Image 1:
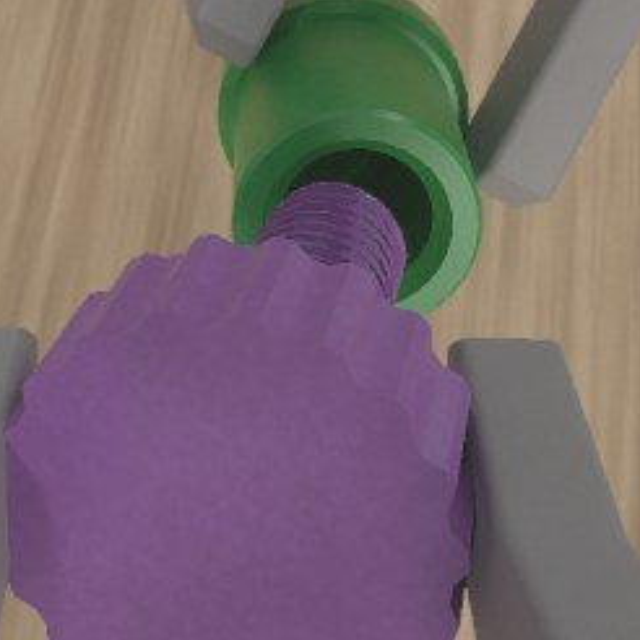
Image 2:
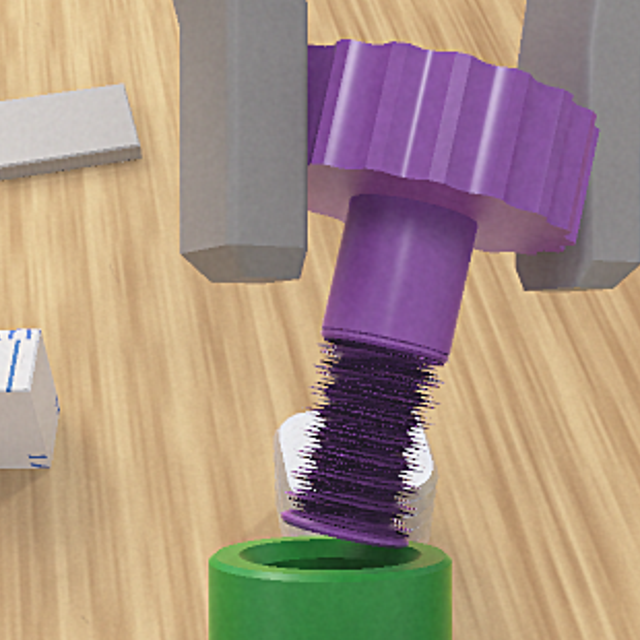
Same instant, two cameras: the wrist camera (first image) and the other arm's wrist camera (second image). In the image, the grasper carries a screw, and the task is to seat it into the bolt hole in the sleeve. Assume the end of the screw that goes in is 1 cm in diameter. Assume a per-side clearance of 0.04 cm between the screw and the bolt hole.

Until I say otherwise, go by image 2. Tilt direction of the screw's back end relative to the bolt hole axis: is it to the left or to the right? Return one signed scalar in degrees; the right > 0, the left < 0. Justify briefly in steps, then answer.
Leading end at [343, 534]
30 mm back along its center line: [430, 138]
If it were straight, that would be at [343, 123]
The difference has a component of 87.4 px to the right
At about 13.62 px/mm, that's 87.4 / 13.62 = 6.4 mm
Its back end leans asin(6.4 / 30) = 12° that way, so its leading end points to the left
=> 12
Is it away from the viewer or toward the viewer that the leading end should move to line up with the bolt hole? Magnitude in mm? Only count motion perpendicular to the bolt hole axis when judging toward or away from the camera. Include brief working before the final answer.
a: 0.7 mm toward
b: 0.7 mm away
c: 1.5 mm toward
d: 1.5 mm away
Image 2: leading end at [343, 534], bolt hole at [330, 553]
Image 1: leading end at [335, 245], bolt hole at [357, 226]
Let g be the gap along the axis, d the offset away from image 2's camera, and s the offset to the right in image 2
s ≈ 1.0 mm
In image 2 it looks 1.4 mm out along the axis: 0.99 g + 0.17 d = 1.4
In image 1 it looks 1.1 mm out along the axis: 0.47 g + 0.71 d - 0.53 s = 1.1
Solving: g = 1.2 mm, d = 1.5 mm
=> c
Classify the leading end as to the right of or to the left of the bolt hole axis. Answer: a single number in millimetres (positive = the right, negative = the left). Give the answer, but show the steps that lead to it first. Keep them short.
Leading end at [343, 534], bolt hole at [330, 553]
Gap along the axis ≈ 1.2 mm
Pushed straight in, it lands at [343, 549]
Its miss has a component of 13.3 px to the right
Scale that way ≈ 13.71 px/mm
Offset = 13.3 / 13.71 = 1.0 mm
=> 1.0
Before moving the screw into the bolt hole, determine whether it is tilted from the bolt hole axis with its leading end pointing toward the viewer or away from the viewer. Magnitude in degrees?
toward, 4°
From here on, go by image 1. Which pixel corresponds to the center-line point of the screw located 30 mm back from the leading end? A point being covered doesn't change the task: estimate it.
[233, 503]
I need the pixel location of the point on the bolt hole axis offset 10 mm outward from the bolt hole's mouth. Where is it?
[367, 302]
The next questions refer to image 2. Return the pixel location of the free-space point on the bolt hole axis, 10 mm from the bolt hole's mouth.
[330, 415]
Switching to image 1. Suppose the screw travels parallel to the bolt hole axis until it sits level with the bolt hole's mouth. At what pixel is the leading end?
[334, 237]
